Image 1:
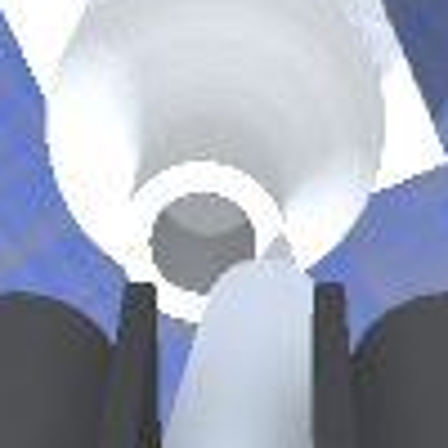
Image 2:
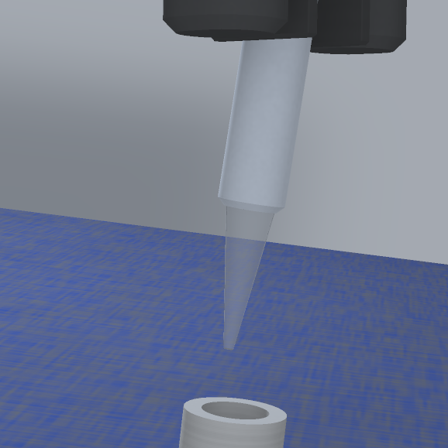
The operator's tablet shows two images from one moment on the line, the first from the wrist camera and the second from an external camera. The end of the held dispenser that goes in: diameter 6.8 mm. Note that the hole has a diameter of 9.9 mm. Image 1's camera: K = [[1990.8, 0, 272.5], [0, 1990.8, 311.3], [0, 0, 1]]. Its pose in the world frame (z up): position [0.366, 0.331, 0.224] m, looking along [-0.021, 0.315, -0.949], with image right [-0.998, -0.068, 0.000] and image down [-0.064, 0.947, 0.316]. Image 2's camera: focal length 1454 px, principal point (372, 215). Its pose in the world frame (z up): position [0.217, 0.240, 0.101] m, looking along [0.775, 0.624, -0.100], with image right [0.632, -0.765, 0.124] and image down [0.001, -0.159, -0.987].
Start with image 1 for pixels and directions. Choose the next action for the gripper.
Tilt the held dispenser's tail end 4 degrees right, pivoting on its tip. Shift the held dispenser 0.69 cm left and 0.37 cm farther from the camera. Then slide it straight in.
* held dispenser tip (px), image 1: (281, 241)
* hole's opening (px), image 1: (202, 243)
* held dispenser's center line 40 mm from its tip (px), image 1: (247, 409)
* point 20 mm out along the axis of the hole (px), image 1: (194, 312)
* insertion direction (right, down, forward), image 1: [0.00, -0.32, 0.95]
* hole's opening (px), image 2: (235, 410)
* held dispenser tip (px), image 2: (228, 348)
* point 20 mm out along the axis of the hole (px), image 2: (251, 275)
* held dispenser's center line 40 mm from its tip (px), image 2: (273, 65)
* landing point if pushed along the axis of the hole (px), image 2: (219, 421)
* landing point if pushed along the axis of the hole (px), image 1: (281, 208)

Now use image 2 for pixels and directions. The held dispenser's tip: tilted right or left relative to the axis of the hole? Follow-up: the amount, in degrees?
left, 2 degrees

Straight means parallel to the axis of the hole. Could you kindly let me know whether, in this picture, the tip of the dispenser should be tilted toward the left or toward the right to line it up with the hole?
The tip should be tilted toward the right.

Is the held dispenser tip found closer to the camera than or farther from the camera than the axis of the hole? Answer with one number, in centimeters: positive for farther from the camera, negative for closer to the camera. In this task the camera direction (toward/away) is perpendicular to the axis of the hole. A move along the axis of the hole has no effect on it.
-0.76

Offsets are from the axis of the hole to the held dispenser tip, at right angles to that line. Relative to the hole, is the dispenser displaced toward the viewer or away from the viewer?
Toward the viewer
